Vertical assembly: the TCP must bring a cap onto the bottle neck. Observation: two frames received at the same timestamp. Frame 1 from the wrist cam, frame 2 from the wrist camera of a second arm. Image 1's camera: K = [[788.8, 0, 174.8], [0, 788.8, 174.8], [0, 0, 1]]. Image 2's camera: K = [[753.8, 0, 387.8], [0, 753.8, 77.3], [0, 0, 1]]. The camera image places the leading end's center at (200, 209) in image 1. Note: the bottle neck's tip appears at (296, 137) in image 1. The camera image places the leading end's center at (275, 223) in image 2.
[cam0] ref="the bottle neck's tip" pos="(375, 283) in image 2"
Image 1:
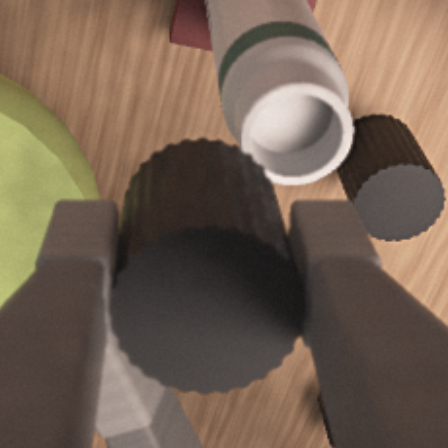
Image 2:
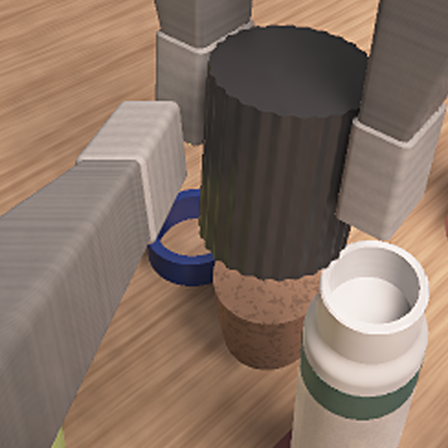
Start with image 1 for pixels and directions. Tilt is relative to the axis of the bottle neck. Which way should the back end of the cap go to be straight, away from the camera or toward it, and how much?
Away from the camera, 7 degrees.

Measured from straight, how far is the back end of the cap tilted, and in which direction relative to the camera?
7°, toward the camera

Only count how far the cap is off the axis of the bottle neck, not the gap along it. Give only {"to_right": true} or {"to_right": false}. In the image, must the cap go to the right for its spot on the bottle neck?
{"to_right": true}

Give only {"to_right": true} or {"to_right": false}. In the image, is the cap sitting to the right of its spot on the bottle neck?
{"to_right": false}

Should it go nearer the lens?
Yes

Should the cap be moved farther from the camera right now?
No
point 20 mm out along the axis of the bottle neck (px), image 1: (315, 196)
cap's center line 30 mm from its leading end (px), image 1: (207, 306)
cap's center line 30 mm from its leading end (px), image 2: (294, 77)
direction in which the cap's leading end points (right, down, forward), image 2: [-0.18, 0.83, 0.53]
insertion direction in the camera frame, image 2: [-0.13, 0.77, 0.63]
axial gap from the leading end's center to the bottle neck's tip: 12 mm
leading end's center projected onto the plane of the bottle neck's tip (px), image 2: (273, 267)
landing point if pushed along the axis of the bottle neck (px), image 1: (197, 173)
